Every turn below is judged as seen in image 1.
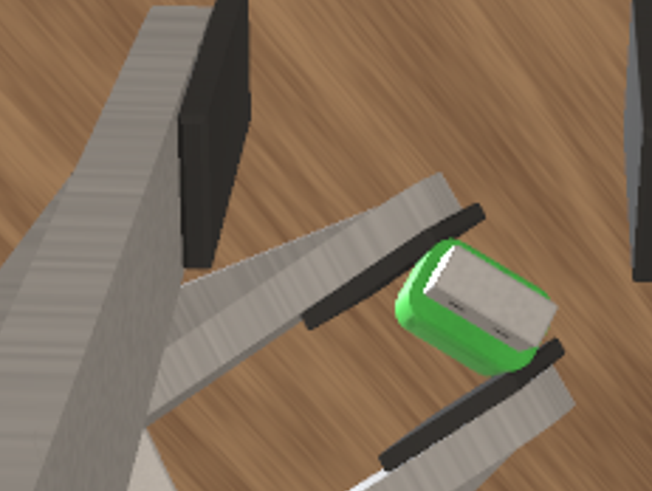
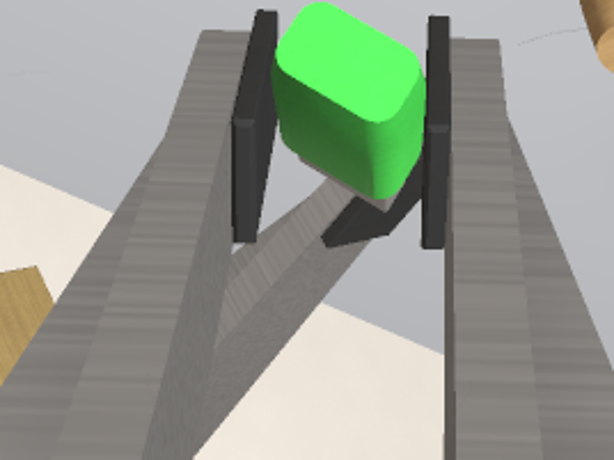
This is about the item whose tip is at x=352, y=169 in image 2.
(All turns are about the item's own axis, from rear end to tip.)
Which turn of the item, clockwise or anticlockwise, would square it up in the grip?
Clockwise

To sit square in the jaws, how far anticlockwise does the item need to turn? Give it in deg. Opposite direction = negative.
-28.8
